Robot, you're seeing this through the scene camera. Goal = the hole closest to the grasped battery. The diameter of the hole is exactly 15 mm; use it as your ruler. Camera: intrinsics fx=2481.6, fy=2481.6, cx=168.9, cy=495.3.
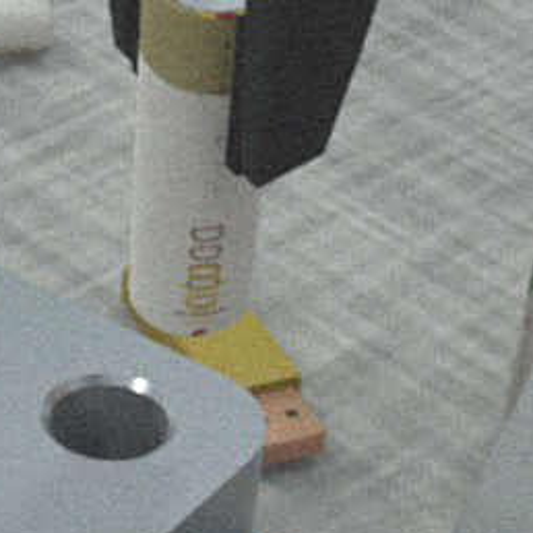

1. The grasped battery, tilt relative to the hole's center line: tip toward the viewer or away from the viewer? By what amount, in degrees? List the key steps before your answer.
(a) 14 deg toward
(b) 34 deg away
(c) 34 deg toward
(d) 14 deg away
Tip at [189, 290]
30 mm back along its center line: [203, 107]
If it were straight, that would be at [211, 65]
The difference has a component of 35.4 px toward the viewer
At about 4.9 px/mm, that's 35.4 / 4.9 = 7.2 mm
Its rear end leans asin(7.2 / 30) = 14° that way, so its tip points away from the viewer
Answer: d
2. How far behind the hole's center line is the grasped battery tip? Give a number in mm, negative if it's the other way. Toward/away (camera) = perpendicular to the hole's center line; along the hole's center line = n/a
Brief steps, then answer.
Tip at [189, 290], hole at [109, 416]
Gap along the axis ≈ 22.0 mm
Pushed straight in, it lands at [175, 437]
Its miss has a component of 15.5 px toward the viewer
Scale that way ≈ 5.16 px/mm
Offset = 15.5 / 5.16 = 3.0 mm
Answer: -3.0
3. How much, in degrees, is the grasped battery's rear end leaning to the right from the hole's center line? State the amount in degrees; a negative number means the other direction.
-1
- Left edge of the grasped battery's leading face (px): [128, 286]
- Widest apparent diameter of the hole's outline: 122 px
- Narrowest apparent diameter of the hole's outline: 76 px
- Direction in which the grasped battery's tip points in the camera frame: [-0.04, 0.58, 0.81]
